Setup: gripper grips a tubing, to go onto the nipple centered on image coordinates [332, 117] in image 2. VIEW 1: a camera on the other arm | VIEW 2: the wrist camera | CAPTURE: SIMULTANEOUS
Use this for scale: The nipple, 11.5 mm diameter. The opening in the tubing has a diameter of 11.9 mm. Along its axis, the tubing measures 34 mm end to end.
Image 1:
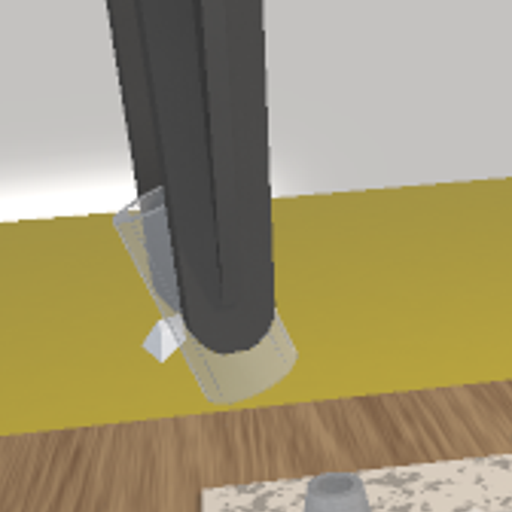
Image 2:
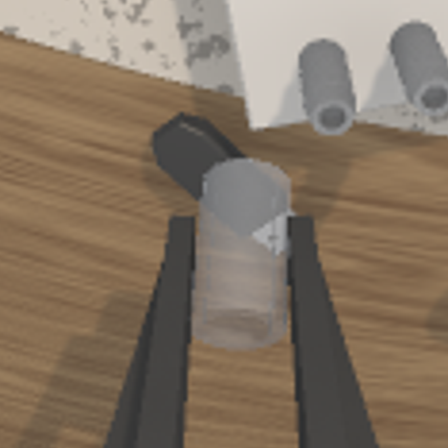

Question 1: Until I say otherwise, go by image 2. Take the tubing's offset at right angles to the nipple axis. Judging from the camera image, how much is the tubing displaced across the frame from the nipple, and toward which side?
18.5 mm toward the left

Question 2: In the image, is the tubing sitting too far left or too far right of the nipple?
Left

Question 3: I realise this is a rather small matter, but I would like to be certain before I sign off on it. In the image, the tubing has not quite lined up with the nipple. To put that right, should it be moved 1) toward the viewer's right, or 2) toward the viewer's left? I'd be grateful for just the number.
1

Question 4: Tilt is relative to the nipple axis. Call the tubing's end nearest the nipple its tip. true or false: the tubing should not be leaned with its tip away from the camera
false

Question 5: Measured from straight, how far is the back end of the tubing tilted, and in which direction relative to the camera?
20°, away from the camera

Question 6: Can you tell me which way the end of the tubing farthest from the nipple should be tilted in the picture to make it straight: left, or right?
Right

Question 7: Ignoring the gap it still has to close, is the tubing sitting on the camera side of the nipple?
No

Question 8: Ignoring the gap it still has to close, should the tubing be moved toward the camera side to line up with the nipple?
Yes

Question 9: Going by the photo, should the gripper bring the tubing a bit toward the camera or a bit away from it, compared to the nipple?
A bit toward the camera, 5.3 mm.
